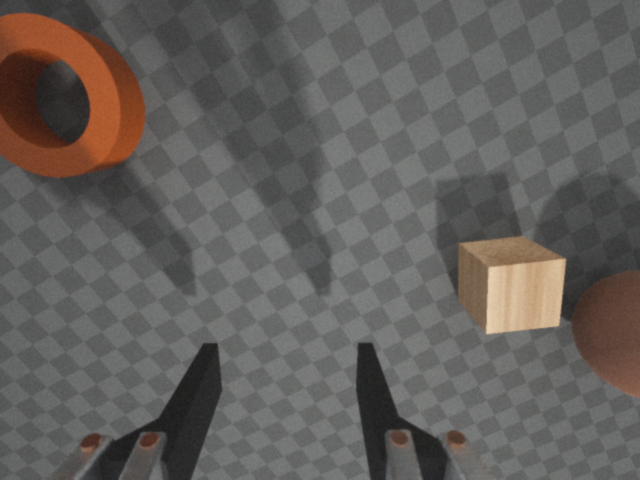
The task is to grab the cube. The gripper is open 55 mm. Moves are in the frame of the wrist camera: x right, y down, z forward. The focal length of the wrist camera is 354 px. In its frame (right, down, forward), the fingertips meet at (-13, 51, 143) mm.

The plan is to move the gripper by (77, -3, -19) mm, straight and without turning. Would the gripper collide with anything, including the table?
No

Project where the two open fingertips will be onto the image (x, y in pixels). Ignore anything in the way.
(426, 378) and (582, 377)

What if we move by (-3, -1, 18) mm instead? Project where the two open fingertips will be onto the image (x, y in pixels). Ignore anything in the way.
(225, 351) and (346, 350)

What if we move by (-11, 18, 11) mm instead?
(202, 399) and (329, 398)

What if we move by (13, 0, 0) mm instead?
(251, 367) and (388, 366)

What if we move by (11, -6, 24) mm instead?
(257, 335) and (373, 334)
